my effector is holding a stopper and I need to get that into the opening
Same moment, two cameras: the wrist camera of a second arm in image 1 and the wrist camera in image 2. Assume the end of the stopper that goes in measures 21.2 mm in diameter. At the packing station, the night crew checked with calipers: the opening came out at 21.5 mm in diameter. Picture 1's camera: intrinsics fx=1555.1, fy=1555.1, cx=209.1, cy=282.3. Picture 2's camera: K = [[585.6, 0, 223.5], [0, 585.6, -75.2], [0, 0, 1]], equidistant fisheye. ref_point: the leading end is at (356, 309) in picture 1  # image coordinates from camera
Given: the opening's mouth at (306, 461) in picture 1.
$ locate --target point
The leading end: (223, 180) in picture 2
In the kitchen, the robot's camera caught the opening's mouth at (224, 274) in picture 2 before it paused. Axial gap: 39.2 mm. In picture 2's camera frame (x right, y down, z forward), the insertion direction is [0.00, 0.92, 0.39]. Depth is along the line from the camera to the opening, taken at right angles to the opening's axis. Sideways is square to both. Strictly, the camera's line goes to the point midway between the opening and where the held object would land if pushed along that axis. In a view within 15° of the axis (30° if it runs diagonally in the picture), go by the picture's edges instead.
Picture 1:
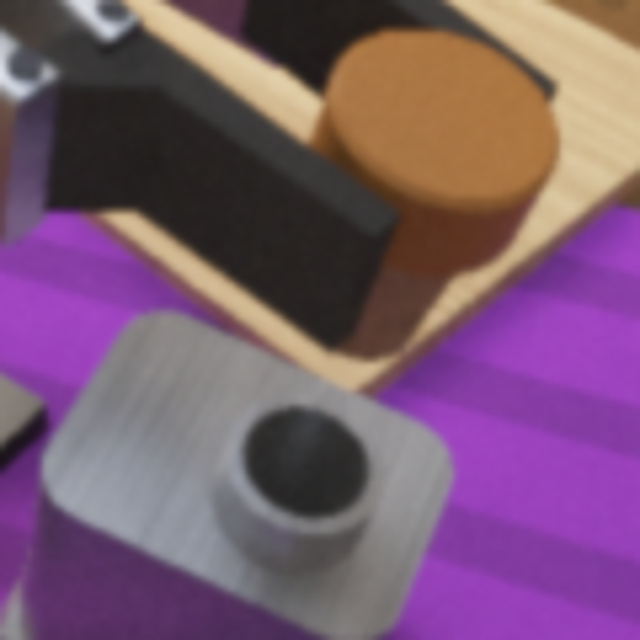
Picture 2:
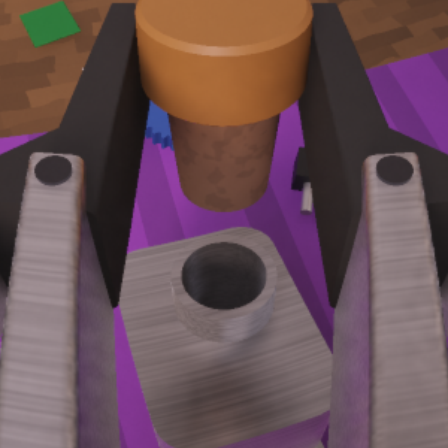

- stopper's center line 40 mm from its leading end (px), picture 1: (443, 122)
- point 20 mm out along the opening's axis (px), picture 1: (334, 392)
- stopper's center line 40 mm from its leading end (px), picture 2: (223, 12)
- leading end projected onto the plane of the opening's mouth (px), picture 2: (223, 280)
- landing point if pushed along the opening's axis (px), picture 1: (298, 454)

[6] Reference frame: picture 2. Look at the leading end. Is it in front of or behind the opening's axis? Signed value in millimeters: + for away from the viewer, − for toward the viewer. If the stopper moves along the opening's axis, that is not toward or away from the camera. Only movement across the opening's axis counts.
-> -1.7

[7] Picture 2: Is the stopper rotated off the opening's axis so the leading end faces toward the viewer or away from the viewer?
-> toward

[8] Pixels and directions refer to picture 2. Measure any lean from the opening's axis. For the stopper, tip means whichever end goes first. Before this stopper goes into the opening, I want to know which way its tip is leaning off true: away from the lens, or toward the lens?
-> Toward the lens

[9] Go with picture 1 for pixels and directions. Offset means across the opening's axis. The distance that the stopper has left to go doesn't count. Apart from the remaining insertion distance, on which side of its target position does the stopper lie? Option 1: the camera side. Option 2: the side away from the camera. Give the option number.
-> 2

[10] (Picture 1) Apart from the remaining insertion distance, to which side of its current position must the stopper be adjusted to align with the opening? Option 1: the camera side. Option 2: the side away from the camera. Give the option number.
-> 1
